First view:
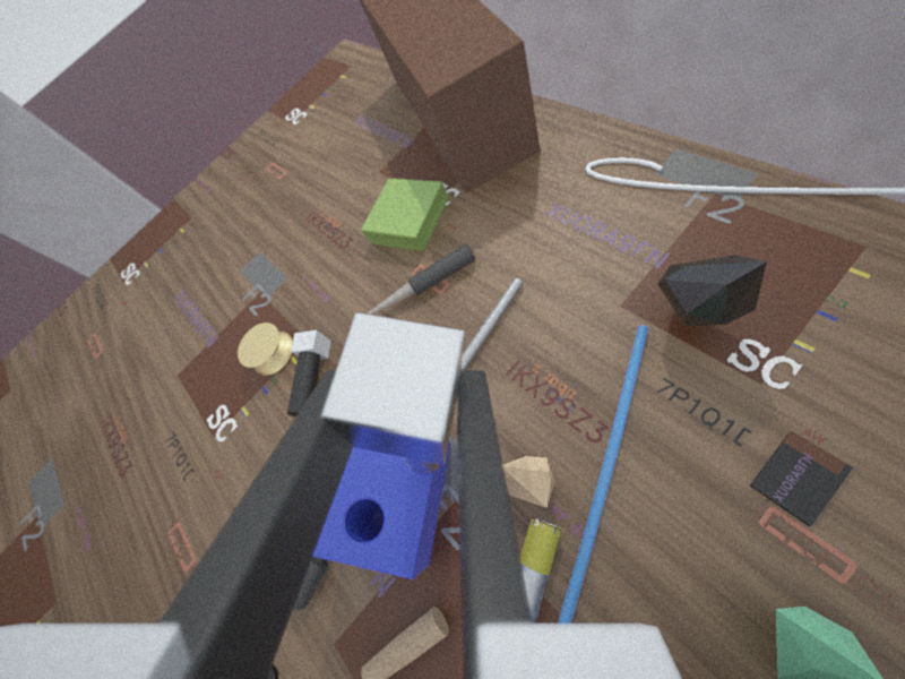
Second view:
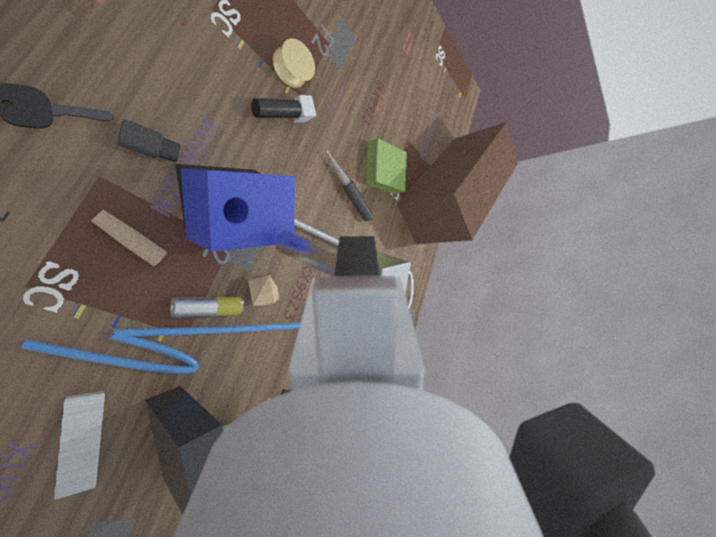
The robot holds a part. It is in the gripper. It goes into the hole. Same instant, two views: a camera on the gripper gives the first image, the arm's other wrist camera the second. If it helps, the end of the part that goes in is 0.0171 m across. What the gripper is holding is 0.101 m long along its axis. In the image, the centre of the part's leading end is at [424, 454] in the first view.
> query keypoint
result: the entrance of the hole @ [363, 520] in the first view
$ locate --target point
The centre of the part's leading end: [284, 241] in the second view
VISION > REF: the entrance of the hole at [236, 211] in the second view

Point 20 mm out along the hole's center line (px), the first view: [349, 521]
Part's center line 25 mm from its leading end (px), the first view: [420, 442]
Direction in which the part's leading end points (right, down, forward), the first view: [0.00, 0.43, 0.90]
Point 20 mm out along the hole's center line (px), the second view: [250, 214]
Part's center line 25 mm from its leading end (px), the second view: [305, 250]
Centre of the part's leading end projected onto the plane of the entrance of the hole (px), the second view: [278, 239]
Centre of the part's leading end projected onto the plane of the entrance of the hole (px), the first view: [426, 456]
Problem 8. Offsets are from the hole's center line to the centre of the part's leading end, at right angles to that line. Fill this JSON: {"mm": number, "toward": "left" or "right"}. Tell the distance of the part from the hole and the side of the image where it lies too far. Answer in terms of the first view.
{"mm": 26.8, "toward": "right"}
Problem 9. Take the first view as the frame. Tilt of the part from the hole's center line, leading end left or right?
Left
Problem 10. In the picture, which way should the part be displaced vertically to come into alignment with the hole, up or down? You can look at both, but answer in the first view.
Down
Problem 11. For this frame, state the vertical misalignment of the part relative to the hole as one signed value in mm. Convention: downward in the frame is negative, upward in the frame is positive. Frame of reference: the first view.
+26.5 mm
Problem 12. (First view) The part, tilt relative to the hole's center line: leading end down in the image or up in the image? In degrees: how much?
2 degrees down
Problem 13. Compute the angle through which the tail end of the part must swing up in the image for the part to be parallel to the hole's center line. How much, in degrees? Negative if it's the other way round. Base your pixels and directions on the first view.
-2
